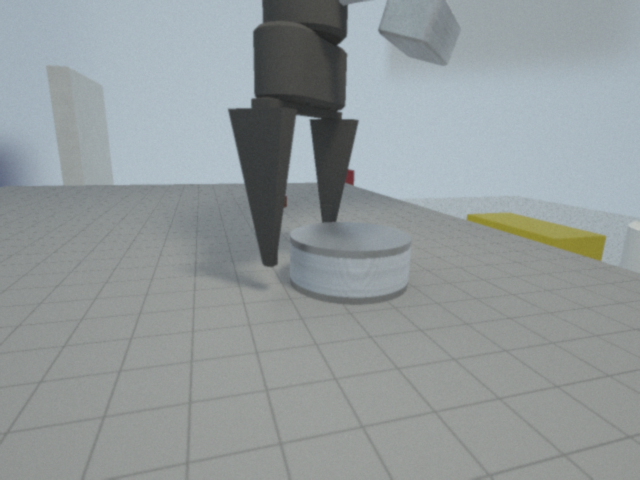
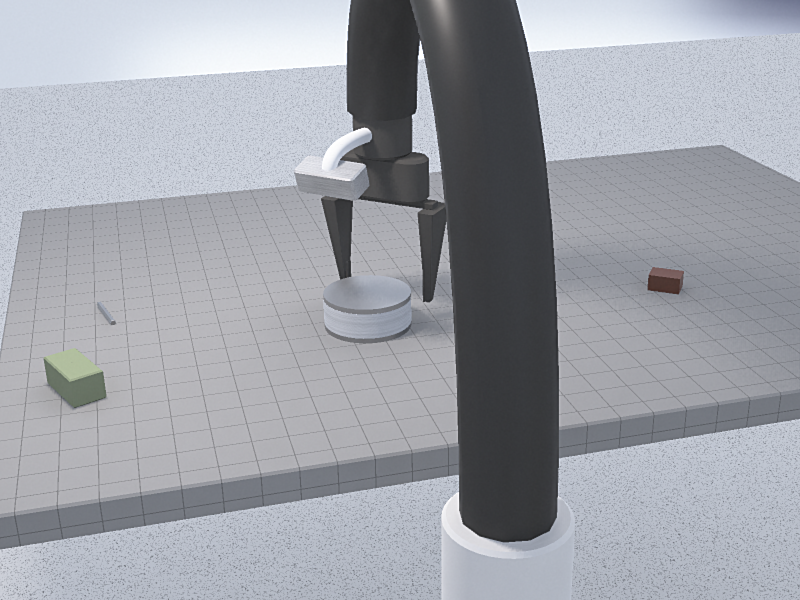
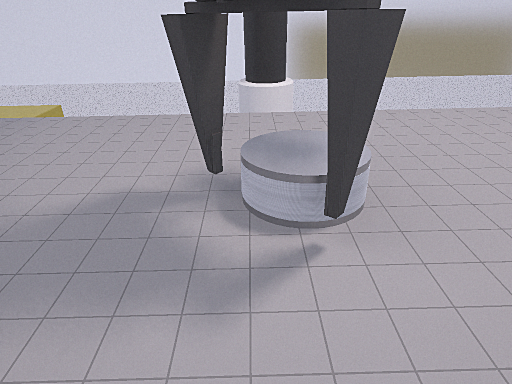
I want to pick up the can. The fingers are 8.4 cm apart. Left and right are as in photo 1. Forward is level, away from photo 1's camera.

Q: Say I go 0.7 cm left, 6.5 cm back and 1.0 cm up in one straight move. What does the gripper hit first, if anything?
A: The can
